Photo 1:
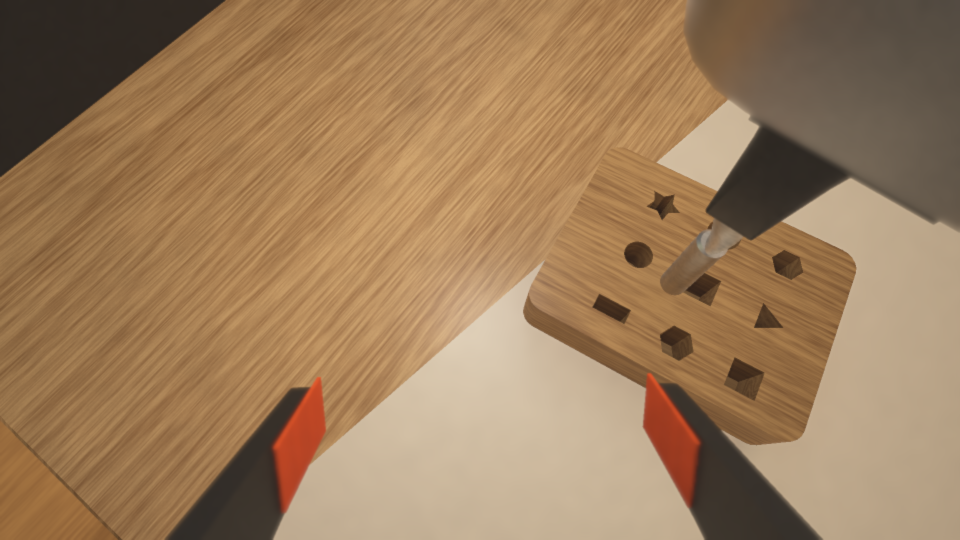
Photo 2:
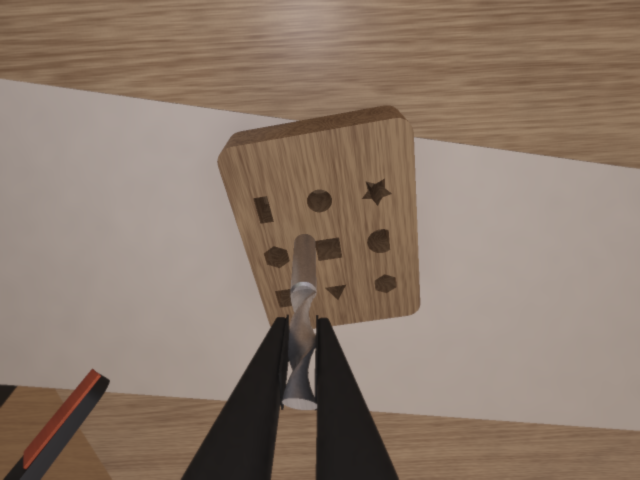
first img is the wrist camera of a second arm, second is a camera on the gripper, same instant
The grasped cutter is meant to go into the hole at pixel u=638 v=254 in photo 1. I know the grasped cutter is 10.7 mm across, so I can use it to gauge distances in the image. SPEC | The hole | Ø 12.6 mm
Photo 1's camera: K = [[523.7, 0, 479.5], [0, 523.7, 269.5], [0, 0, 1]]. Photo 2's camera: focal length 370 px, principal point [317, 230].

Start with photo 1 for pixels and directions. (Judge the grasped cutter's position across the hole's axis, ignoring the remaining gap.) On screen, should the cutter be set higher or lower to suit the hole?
higher
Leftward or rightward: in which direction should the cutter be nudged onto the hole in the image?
Leftward
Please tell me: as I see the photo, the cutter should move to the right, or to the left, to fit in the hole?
To the left
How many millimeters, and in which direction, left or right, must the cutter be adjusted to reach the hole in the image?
8.9 mm, left
